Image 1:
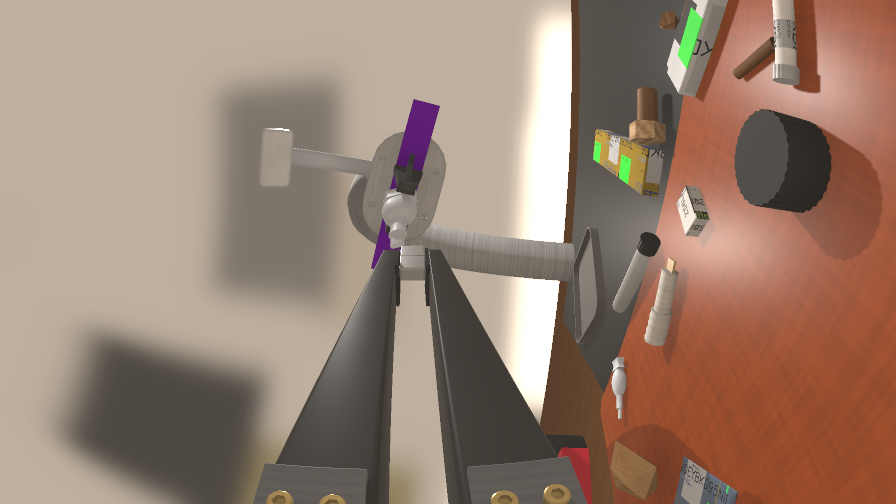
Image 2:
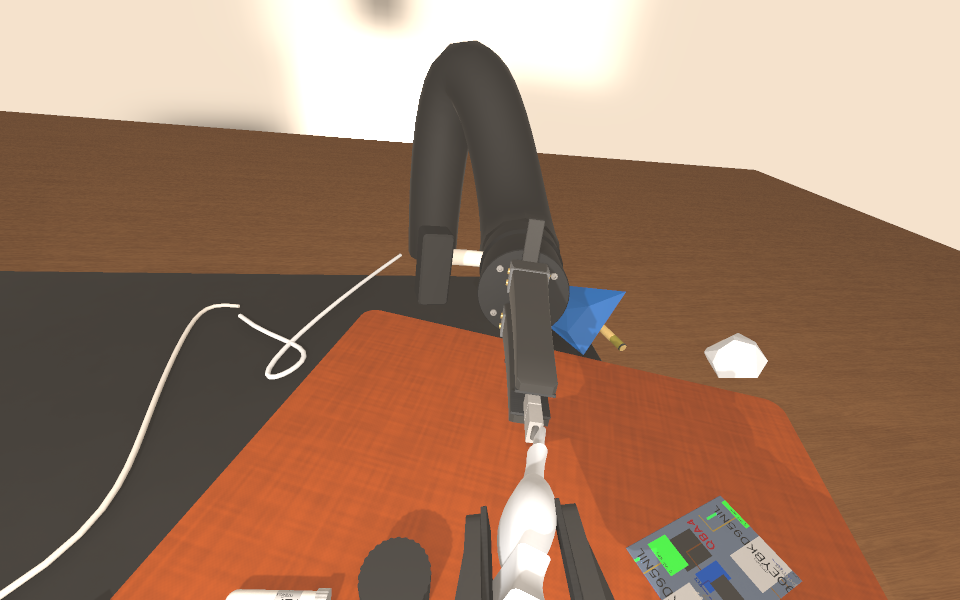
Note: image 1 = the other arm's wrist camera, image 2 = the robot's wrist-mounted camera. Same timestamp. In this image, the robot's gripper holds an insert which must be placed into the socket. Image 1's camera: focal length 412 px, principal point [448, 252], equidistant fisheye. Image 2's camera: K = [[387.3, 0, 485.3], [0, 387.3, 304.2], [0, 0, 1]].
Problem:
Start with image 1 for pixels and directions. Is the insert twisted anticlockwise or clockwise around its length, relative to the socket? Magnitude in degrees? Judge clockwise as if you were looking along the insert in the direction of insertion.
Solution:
clockwise, 15°

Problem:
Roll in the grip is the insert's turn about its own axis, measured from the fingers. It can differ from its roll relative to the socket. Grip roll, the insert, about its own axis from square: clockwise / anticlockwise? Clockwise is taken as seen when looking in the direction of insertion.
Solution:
clockwise

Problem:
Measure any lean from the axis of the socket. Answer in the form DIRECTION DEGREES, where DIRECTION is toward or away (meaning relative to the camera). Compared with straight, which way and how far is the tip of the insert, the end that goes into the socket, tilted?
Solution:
away 10

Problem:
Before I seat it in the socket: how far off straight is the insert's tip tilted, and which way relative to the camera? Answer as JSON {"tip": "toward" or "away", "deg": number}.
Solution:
{"tip": "away", "deg": 10}

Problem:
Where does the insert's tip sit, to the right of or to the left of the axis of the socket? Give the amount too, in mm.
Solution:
left, 6.7 mm

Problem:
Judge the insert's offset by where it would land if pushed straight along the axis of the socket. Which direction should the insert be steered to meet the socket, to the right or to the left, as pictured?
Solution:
It should be steered to the right.

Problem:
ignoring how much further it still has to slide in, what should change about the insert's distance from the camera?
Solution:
make it closer

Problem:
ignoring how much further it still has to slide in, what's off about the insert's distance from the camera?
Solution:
it's too far
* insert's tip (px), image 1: [397, 245]
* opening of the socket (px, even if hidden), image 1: [412, 251]
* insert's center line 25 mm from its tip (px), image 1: [398, 220]
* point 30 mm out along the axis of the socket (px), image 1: [412, 229]
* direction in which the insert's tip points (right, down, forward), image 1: [0.08, 0.52, -0.85]
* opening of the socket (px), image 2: [534, 432]
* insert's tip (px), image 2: [539, 433]
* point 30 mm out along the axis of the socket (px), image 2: [540, 501]
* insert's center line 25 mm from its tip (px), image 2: [531, 490]
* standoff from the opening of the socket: 8.0 mm
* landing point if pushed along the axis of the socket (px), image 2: [538, 418]
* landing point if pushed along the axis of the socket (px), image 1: [396, 252]
